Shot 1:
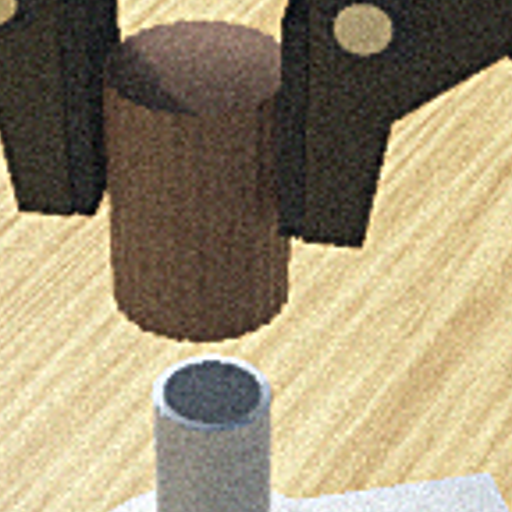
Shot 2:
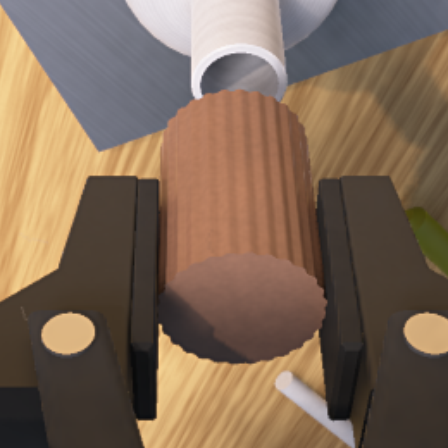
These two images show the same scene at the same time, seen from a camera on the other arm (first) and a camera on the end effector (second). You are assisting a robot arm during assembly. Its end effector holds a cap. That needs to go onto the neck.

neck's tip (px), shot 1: [211, 391]
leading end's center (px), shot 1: [200, 288]
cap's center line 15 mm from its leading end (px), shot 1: [198, 157]
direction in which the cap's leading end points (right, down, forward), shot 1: [0.07, 0.82, 0.57]
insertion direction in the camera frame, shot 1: [0.07, 0.82, 0.57]
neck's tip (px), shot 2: [239, 85]
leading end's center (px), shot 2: [234, 148]
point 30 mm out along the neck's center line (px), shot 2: [249, 262]
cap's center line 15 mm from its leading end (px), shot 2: [238, 241]
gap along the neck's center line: 12.3 mm
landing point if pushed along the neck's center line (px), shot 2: [231, 83]
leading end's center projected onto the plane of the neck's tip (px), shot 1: [202, 387]

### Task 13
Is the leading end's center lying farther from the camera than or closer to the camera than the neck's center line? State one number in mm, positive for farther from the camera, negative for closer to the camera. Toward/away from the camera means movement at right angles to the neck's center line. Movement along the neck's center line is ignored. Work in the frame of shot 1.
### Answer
0.5
